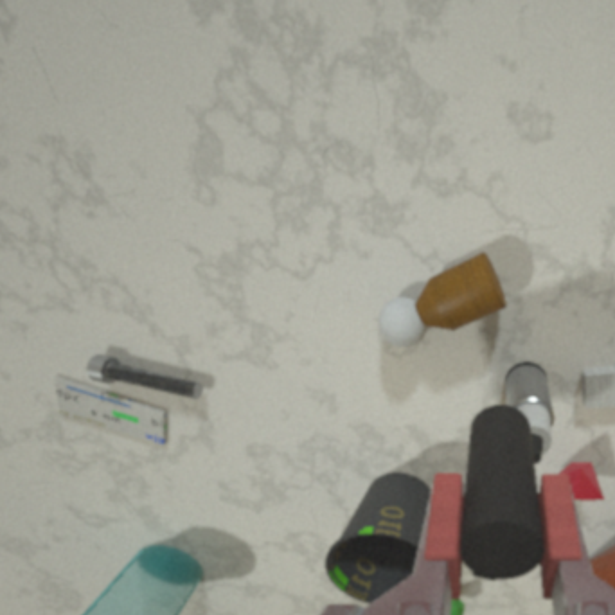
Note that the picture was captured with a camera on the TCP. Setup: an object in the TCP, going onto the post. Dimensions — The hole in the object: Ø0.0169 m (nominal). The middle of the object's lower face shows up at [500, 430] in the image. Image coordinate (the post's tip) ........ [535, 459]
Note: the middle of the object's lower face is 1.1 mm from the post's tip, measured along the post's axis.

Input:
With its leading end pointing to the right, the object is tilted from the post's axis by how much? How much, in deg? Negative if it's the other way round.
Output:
0
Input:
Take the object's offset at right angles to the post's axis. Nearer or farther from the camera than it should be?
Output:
nearer
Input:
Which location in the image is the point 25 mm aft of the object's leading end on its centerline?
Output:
[501, 476]
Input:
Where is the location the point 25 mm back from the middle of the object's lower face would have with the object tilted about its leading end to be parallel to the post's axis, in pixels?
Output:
[501, 476]
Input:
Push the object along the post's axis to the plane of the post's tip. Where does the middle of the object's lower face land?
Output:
[500, 428]
